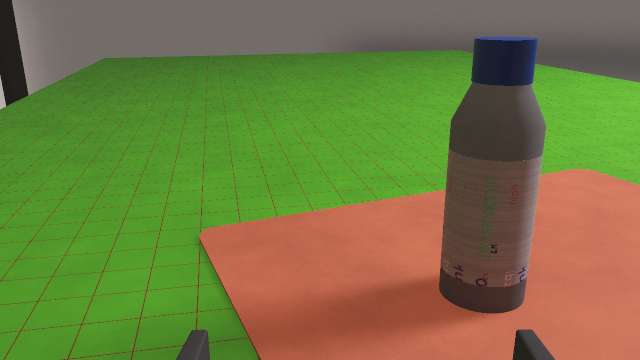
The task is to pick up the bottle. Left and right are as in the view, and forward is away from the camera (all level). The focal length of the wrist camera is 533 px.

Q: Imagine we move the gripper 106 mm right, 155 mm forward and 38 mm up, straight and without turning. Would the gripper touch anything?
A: Yes

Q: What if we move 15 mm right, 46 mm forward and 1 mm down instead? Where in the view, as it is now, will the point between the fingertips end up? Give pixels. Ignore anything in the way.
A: [394, 271]

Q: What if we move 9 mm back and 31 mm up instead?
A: [366, 259]

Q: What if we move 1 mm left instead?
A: [358, 347]

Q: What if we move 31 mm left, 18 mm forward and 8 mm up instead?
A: [255, 289]

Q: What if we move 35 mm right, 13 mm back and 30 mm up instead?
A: [515, 270]

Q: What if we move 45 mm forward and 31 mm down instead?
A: [350, 344]

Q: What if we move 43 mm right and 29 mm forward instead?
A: [485, 293]
